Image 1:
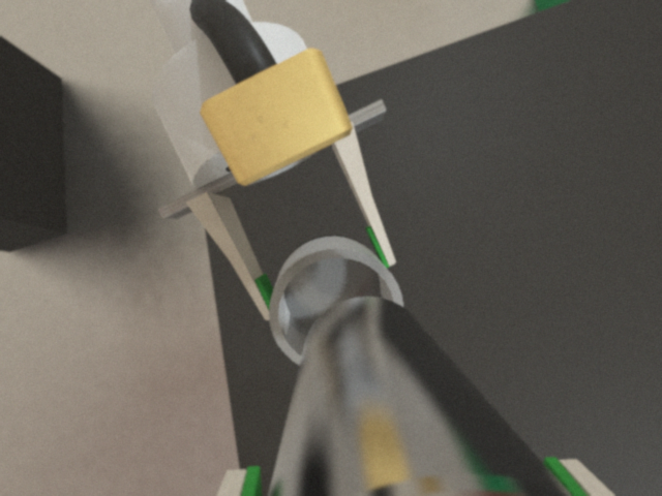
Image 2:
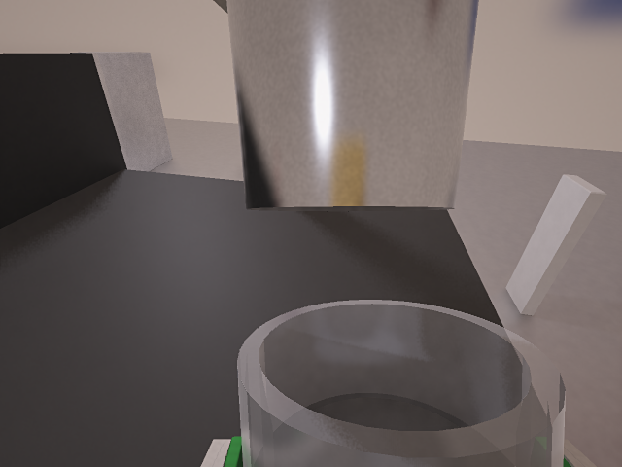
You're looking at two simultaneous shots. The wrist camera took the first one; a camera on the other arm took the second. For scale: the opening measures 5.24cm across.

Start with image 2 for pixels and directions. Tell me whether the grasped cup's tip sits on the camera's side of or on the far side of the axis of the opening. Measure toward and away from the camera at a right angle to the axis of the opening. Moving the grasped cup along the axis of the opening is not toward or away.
Far side
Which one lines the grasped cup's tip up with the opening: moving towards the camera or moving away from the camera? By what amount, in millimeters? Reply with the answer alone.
5.1 mm towards
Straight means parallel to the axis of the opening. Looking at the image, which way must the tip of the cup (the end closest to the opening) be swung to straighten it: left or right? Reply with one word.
right
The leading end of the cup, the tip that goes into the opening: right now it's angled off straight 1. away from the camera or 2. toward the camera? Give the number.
2
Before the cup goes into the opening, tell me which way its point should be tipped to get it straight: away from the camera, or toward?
Away
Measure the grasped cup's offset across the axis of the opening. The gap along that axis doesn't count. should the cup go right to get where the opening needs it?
yes
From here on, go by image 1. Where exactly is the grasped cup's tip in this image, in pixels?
[365, 353]
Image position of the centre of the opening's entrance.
[337, 314]
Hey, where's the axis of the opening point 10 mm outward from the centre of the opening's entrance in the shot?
[339, 324]
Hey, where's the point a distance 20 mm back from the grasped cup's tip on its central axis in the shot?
[374, 391]
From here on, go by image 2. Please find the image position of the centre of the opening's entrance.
[381, 341]
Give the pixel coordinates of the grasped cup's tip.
[346, 209]
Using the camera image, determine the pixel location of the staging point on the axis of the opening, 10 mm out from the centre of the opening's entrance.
[380, 296]
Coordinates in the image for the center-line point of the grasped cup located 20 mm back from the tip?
[346, 120]
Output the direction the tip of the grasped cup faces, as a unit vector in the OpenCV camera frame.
[0.00, 1.00, 0.06]
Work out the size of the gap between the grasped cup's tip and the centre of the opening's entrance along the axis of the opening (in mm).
28.8
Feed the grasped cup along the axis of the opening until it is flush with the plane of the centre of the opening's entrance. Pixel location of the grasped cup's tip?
[349, 331]
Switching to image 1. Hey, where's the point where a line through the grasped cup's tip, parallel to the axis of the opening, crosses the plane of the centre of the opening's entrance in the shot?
[354, 320]
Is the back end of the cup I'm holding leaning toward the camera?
No.
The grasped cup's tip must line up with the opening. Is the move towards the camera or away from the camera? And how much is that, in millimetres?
4.9 mm towards
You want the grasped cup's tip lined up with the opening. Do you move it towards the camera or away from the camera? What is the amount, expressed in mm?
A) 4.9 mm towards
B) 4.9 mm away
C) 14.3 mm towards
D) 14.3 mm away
A
